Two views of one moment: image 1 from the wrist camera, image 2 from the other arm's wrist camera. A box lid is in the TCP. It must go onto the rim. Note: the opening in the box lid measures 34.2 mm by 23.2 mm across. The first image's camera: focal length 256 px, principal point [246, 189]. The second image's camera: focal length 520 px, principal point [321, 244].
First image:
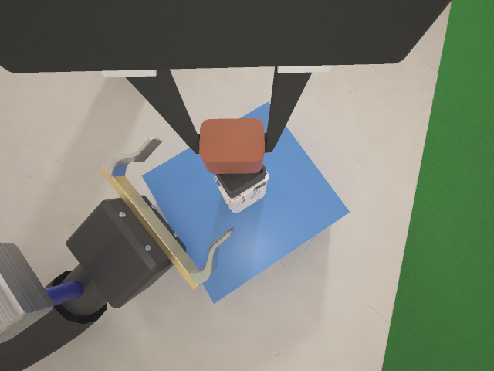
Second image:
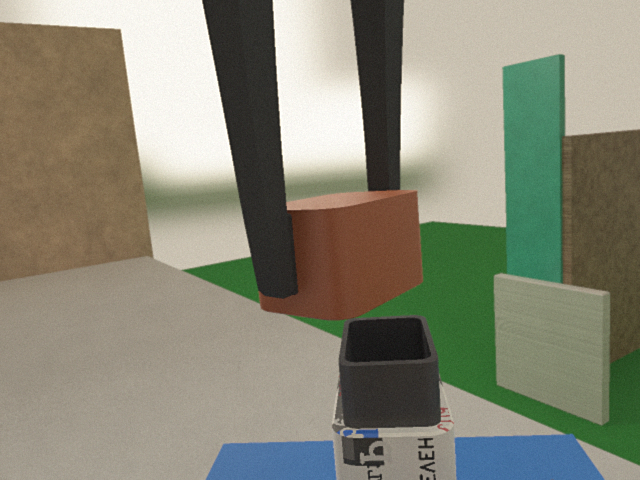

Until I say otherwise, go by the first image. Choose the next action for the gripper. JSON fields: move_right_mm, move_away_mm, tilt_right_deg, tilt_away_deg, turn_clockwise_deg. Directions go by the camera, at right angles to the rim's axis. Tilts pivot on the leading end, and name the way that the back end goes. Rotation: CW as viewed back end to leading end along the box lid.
{"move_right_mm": 2.8, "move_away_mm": -8.9, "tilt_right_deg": 0, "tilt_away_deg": -1, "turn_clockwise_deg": -32}
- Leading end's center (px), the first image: [234, 154]
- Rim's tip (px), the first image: [240, 171]
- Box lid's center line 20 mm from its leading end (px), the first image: [232, 141]
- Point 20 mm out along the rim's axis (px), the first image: [239, 161]
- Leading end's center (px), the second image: [345, 293]
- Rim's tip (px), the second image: [386, 337]
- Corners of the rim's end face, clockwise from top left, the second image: [344, 318], [424, 314], [440, 362], [337, 366]
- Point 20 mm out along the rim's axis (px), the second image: [380, 258]
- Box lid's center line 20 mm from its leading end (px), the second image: [338, 213]
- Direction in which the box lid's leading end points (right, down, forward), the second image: [0.09, 0.98, 0.16]
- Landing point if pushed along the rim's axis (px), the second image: [348, 337]
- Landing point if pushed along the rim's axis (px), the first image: [235, 160]

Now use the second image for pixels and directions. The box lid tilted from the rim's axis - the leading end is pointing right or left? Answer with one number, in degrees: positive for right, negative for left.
0.5
